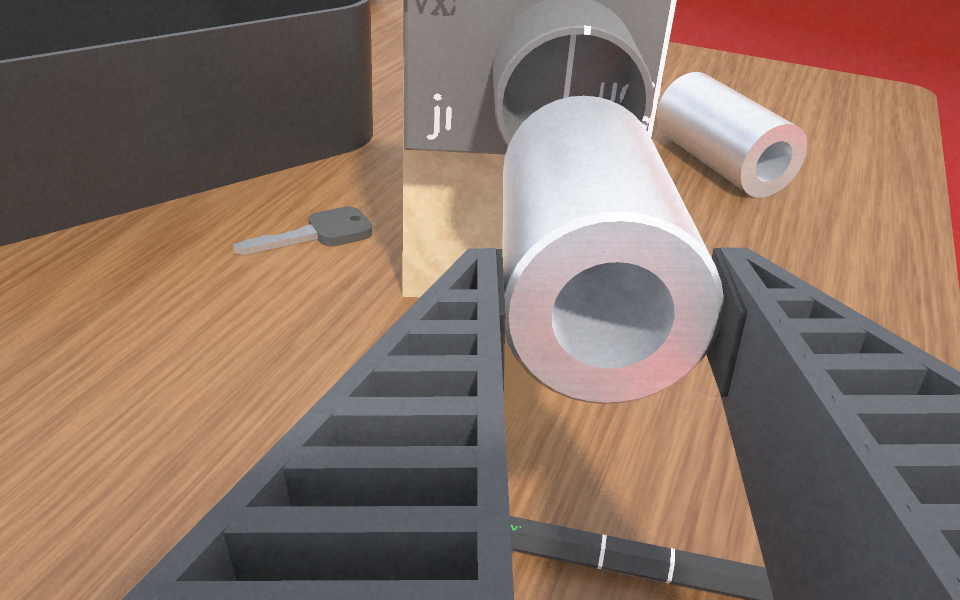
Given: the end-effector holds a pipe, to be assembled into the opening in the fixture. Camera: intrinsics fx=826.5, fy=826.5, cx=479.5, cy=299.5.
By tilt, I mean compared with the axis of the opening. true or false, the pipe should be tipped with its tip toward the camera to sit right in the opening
true
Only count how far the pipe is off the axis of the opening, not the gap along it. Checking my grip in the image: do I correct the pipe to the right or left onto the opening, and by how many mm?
Right, 2.4 mm
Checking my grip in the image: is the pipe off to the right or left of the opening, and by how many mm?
Left, 2.4 mm
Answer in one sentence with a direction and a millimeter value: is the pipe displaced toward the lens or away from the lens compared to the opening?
It is displaced 4.7 mm away from the lens.
